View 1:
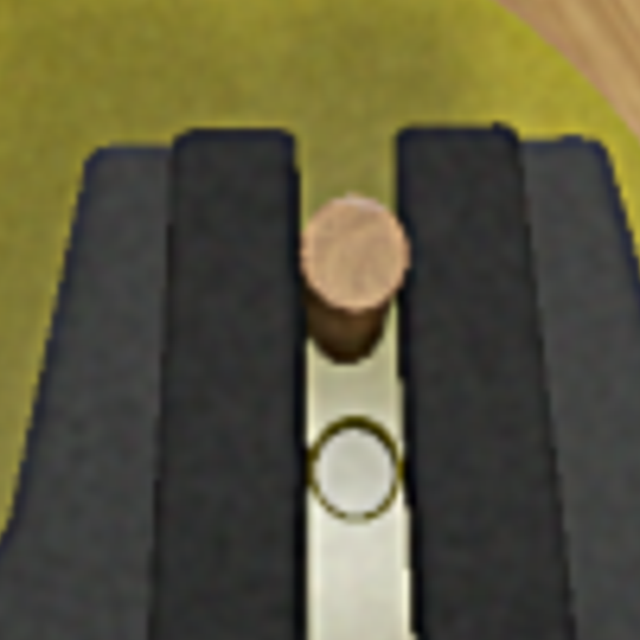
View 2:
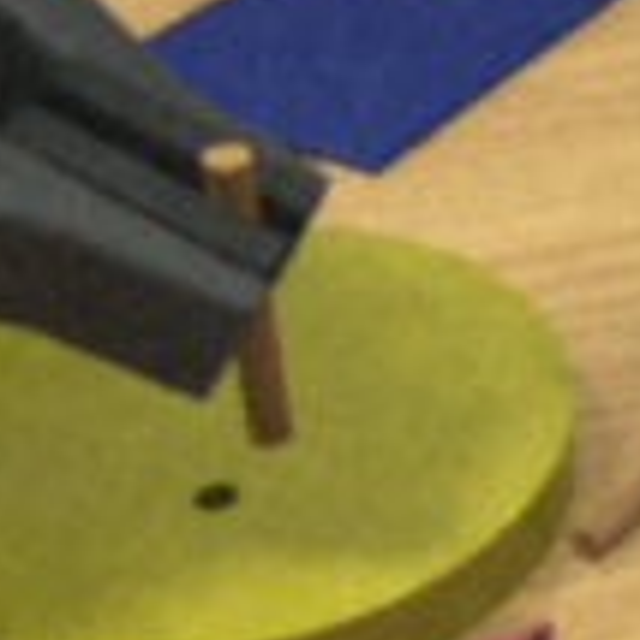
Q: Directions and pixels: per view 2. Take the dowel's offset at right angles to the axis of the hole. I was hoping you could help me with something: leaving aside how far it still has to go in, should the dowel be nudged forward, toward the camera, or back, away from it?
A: back
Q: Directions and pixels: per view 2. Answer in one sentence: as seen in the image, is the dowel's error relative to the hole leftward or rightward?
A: Its error is rightward.
